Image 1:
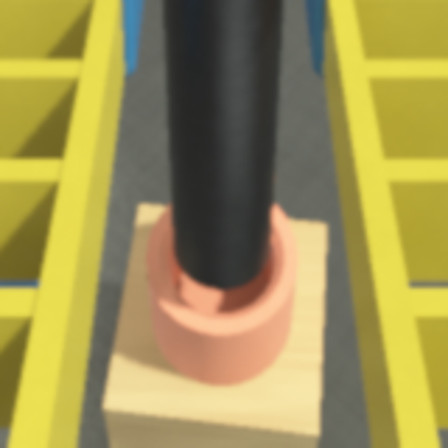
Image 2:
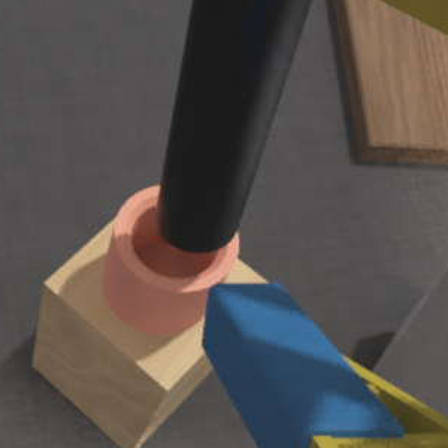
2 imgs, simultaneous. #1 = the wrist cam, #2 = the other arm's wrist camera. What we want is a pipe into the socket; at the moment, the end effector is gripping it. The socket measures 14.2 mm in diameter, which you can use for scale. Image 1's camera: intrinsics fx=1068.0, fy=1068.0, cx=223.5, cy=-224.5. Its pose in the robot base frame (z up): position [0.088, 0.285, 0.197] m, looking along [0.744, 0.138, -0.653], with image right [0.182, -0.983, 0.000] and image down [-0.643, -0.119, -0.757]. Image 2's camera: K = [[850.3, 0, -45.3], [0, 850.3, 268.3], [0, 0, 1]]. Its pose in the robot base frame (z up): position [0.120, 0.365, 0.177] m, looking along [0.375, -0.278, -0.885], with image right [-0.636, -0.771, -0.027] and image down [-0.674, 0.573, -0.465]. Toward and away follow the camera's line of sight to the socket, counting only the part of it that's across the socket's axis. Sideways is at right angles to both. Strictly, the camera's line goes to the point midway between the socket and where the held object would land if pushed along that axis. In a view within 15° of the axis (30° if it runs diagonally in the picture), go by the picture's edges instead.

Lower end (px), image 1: (222, 242)
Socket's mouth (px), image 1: (221, 254)
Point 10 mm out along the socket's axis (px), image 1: (221, 217)
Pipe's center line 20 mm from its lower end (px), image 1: (222, 144)
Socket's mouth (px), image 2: (176, 236)
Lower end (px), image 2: (196, 219)
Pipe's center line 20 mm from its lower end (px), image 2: (217, 133)
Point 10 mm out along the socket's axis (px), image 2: (189, 203)
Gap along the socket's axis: 0.7 cm
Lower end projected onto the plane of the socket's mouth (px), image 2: (186, 242)
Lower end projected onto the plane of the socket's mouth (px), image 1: (222, 269)
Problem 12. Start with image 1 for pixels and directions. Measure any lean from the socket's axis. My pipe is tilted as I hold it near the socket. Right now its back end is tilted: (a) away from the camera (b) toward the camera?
a
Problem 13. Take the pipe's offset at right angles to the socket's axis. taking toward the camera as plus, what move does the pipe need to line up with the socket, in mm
-2 mm
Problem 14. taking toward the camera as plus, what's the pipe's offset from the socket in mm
+2 mm
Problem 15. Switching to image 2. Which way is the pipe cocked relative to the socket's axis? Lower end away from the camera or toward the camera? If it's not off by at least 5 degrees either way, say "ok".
ok
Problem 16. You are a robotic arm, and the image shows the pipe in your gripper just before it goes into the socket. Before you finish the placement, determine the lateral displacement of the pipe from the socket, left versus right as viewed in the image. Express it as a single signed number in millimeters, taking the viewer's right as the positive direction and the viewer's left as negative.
+2 mm
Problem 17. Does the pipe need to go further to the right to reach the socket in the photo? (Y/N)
N
